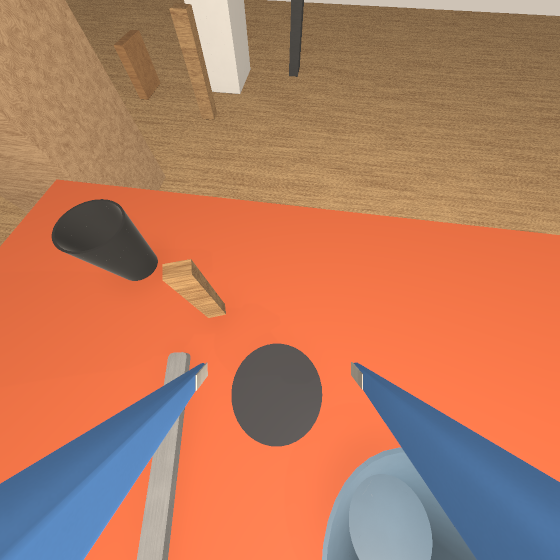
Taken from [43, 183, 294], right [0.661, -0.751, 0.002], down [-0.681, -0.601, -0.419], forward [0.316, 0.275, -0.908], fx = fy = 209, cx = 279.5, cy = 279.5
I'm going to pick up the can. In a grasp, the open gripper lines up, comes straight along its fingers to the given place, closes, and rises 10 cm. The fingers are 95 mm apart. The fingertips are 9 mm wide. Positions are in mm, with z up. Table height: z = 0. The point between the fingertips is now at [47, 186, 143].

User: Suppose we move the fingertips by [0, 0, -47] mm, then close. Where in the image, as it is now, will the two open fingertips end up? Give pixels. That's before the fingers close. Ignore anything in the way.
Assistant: [224, 371] and [334, 370]

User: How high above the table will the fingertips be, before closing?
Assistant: 96 mm

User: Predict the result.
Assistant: It's held firmly, and lifts cleanly.

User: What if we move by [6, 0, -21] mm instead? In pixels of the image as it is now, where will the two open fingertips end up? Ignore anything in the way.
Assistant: [222, 363] and [346, 362]

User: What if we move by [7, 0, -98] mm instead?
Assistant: [240, 366] and [326, 366]

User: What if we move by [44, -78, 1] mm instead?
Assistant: [343, 402] and [496, 401]

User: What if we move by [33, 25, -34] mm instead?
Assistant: [230, 320] and [336, 320]
